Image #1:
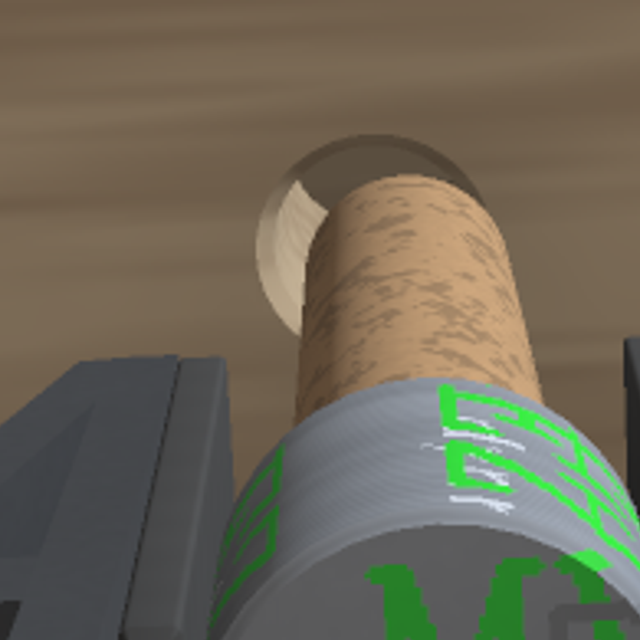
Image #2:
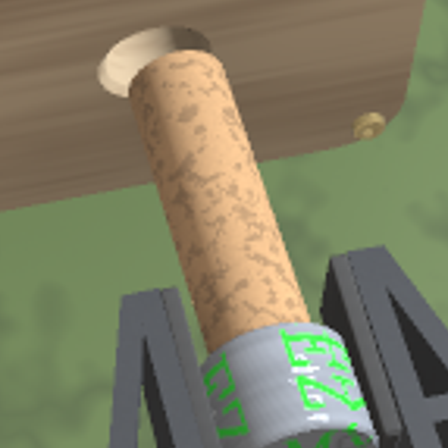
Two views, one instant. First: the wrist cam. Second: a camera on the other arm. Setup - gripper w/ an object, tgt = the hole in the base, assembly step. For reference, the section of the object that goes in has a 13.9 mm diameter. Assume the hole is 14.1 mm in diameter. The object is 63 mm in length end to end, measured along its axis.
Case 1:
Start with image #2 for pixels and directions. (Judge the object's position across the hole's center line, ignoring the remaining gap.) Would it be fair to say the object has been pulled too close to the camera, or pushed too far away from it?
pushed
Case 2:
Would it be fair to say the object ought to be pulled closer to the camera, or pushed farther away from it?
pulled
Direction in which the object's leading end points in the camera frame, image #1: [-0.02, -0.07, 1.00]
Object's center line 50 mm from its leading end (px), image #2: (273, 381)
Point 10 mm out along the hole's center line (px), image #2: (171, 120)
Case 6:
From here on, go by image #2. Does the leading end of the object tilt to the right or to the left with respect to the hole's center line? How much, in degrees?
Left, 1°
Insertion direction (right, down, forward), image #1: [-0.01, -0.13, 0.99]
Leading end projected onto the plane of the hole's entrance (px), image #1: (406, 258)
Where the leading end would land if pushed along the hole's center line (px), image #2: (170, 63)
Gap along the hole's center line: 3.5 mm
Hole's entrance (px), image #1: (374, 249)
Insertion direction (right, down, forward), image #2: [-0.23, -0.83, 0.51]
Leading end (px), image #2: (176, 83)
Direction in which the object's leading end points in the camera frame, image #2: [-0.24, -0.79, 0.56]
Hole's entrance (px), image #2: (155, 62)
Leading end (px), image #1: (407, 276)
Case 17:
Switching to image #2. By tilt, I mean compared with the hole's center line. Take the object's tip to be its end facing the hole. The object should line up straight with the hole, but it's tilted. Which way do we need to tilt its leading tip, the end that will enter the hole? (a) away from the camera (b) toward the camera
b
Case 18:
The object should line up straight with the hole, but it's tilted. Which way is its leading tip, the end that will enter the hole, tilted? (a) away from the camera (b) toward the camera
a
